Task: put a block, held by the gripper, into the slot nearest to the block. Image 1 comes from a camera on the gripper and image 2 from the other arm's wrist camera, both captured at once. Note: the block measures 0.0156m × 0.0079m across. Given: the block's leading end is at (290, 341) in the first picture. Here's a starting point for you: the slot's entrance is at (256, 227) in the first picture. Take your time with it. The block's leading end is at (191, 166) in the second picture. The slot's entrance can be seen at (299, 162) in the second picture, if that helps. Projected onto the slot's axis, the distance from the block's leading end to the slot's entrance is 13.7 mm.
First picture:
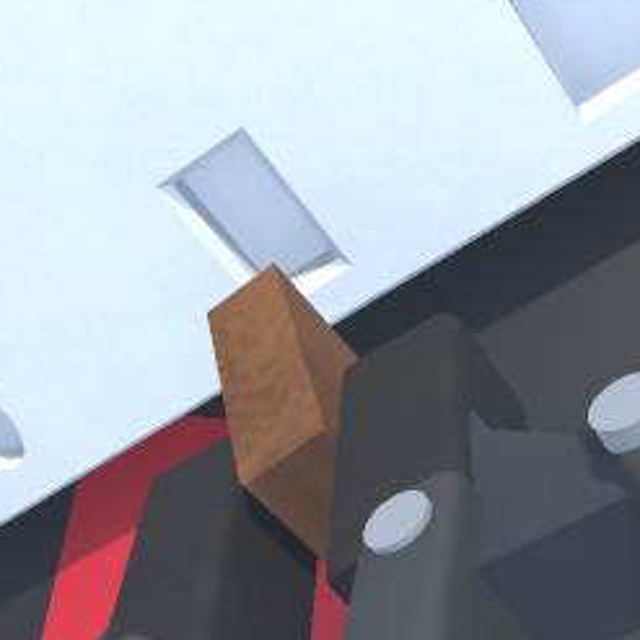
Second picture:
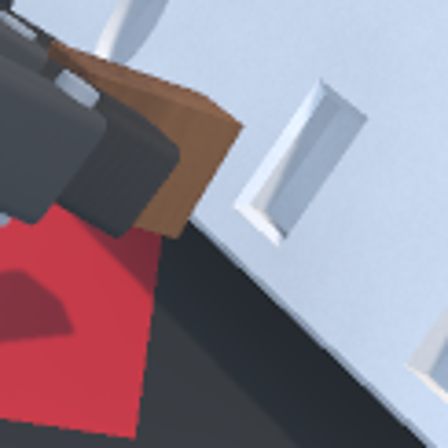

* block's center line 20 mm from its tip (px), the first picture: (327, 463)
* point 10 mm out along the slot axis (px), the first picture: (251, 275)
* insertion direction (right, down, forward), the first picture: [-0.01, -0.60, 0.80]
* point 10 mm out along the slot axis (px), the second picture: (242, 133)
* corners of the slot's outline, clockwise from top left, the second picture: (319, 90), (357, 122), (279, 235), (242, 202)
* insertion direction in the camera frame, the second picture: [0.78, 0.36, 0.51]
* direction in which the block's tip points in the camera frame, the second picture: [0.75, 0.22, 0.62]
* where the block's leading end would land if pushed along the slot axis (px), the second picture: (270, 206)
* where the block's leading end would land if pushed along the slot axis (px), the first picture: (293, 270)
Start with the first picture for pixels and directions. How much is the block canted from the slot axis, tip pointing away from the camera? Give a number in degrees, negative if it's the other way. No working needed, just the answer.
3
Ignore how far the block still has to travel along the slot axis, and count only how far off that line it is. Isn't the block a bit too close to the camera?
No
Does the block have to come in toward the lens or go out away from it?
in
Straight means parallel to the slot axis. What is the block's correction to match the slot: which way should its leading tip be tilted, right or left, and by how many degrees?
Right, 10 degrees
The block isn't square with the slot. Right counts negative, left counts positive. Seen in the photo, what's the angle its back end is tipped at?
-10°
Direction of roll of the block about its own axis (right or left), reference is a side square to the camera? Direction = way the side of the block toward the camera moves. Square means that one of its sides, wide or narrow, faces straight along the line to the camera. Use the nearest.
left
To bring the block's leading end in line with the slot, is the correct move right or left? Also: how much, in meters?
left, 0.0042 m
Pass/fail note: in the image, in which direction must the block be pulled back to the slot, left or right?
Left
